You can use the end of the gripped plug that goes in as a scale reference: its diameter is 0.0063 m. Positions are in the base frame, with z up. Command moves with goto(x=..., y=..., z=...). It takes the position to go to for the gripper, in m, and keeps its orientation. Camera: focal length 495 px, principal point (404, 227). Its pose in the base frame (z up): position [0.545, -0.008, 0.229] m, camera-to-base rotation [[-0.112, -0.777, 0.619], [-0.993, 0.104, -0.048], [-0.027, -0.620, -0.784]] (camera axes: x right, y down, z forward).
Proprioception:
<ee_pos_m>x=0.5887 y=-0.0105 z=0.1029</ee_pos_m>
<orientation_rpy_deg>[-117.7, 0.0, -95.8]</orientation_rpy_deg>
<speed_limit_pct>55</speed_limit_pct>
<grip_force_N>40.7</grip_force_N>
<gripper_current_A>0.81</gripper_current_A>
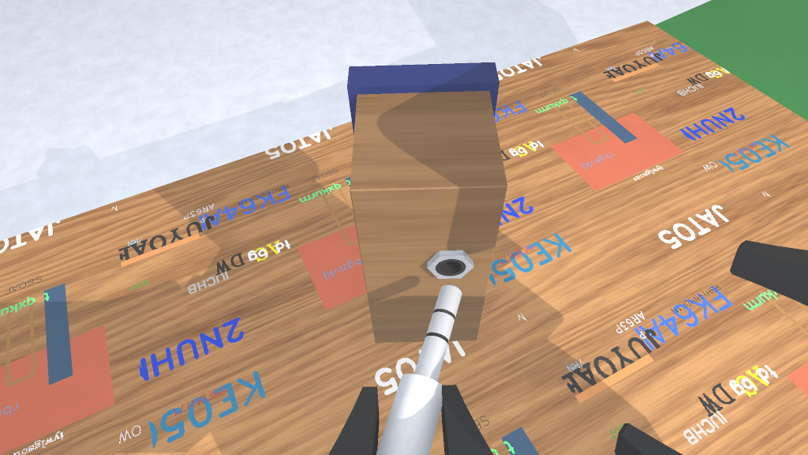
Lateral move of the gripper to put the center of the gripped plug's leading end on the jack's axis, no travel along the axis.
goto(x=0.5887, y=-0.0106, z=0.1029)
